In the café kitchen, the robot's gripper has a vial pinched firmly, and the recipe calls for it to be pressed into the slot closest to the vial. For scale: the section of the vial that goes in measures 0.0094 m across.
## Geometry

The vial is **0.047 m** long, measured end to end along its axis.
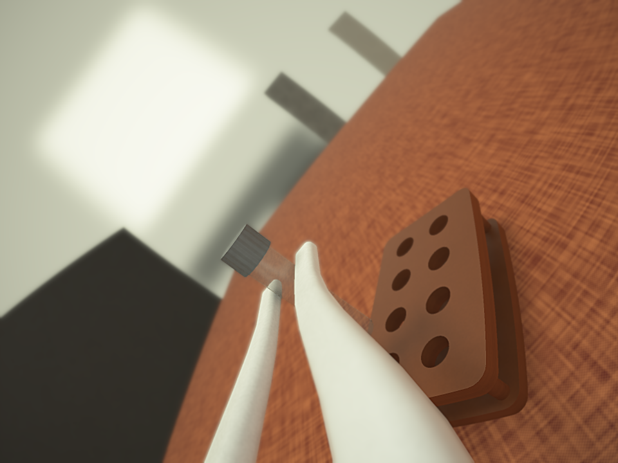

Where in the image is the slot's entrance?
(387, 366)
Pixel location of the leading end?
(363, 333)
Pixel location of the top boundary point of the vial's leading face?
(371, 321)
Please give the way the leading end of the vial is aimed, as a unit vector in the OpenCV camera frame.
[0.77, 0.60, 0.23]
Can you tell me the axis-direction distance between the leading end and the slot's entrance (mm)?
14.2 mm
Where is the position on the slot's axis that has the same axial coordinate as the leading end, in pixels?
(355, 347)
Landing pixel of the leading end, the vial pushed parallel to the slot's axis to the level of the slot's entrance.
(394, 353)
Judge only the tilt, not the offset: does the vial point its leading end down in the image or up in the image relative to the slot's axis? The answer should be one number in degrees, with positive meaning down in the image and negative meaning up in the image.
+1
